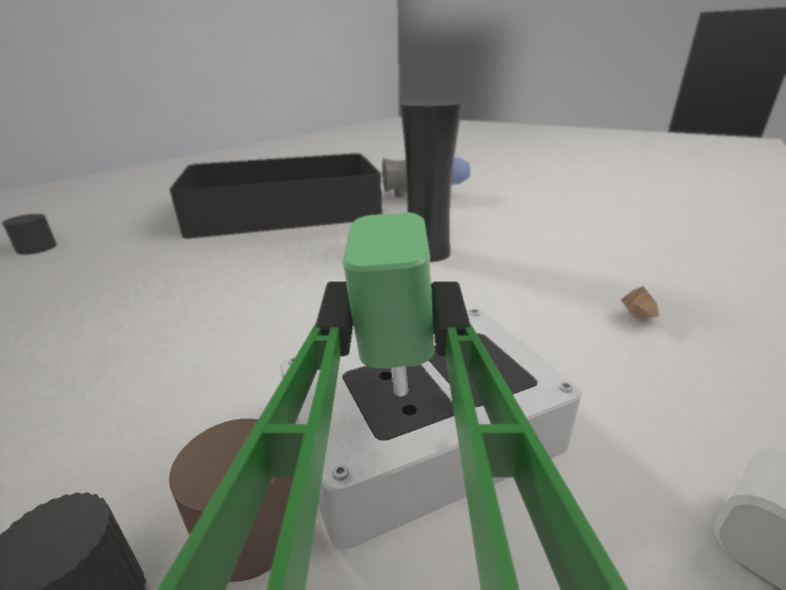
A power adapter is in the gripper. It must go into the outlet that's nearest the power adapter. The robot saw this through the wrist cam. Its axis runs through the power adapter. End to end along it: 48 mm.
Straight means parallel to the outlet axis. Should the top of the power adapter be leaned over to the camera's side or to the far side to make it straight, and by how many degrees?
To the far side, 4 degrees.
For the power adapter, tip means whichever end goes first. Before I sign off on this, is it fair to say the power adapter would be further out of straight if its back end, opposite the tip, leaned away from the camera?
No
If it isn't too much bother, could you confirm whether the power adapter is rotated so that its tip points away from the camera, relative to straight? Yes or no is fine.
Yes
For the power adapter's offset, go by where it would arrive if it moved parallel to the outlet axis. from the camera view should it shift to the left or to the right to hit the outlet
to the left
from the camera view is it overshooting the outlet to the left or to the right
to the right
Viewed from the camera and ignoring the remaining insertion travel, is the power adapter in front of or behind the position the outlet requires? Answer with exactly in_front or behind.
in_front
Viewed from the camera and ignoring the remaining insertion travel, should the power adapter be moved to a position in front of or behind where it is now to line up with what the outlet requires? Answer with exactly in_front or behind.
behind
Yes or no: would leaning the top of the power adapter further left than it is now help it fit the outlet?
no
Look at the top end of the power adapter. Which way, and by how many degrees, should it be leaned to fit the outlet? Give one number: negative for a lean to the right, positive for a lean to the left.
-4°
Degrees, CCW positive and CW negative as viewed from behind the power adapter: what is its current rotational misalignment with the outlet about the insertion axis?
-25°
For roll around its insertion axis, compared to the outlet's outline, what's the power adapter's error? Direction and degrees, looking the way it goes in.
Clockwise 25°
